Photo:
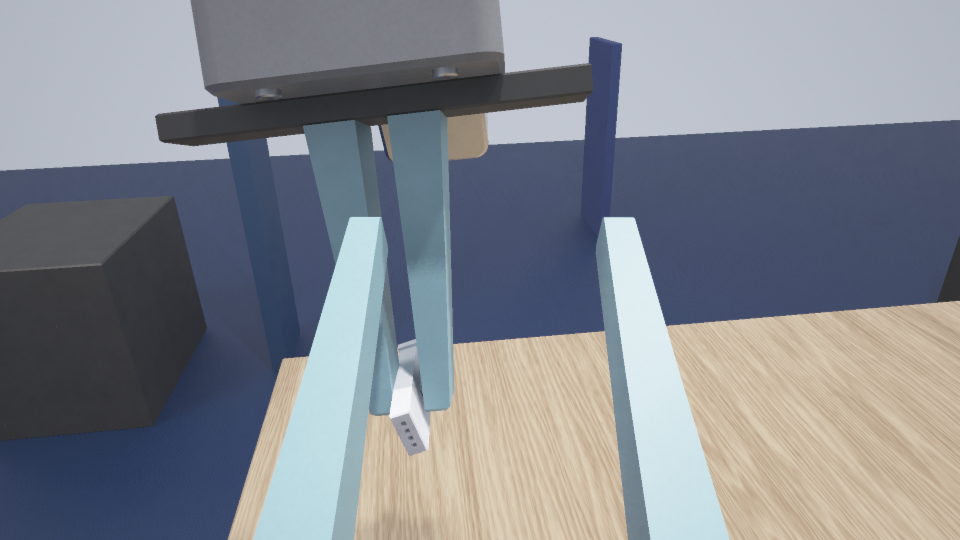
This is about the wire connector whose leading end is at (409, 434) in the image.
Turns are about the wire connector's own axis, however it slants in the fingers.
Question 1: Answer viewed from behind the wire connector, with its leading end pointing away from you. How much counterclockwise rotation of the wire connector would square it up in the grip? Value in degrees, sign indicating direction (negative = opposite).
+13
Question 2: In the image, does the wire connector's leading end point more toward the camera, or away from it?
toward
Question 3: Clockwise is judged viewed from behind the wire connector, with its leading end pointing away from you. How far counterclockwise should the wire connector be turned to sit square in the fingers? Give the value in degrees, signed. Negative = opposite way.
+13
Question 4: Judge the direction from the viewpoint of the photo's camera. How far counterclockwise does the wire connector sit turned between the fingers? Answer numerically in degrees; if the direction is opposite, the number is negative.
+13
